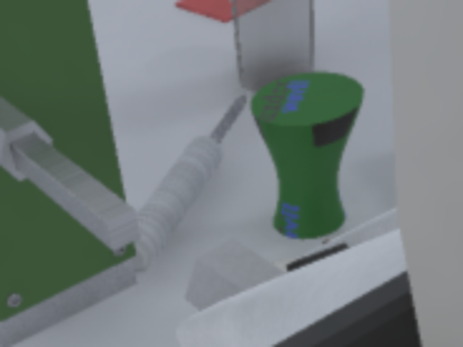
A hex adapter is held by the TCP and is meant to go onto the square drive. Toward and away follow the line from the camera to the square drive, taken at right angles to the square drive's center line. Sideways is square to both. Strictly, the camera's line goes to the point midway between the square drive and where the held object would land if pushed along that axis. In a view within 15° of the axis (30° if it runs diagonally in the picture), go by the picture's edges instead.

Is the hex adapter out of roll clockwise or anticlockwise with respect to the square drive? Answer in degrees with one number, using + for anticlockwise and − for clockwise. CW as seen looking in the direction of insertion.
+2
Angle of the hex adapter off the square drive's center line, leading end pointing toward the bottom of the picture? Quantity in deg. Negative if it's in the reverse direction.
+1
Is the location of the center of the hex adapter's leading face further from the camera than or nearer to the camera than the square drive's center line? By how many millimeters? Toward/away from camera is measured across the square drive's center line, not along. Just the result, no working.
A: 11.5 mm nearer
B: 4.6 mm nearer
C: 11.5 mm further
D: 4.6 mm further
B
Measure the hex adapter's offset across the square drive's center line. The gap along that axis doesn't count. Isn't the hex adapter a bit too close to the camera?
Yes
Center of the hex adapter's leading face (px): (218, 277)
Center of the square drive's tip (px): (124, 230)
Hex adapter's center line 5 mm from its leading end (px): (237, 291)
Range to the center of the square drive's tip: 16.9 cm
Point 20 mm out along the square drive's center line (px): (181, 276)
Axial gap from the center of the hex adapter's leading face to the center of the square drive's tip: 31.4 mm
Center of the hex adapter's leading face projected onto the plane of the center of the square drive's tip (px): (120, 202)
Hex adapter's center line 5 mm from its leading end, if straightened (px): (236, 291)
